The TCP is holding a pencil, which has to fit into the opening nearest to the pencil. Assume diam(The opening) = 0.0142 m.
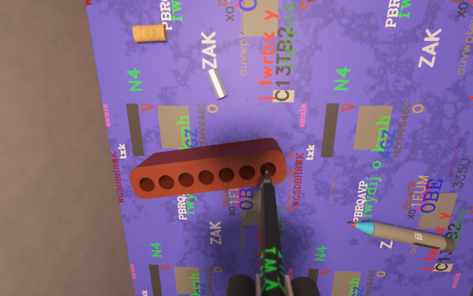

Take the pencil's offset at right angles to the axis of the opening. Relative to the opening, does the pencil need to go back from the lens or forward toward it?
Back from the lens, 3 mm.
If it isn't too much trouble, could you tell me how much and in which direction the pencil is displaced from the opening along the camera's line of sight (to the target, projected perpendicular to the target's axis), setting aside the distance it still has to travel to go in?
3 mm toward the camera
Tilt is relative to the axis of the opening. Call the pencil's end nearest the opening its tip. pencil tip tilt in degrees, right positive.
5
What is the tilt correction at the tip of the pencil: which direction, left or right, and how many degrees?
Left, 5°
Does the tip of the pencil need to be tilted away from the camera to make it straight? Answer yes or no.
yes
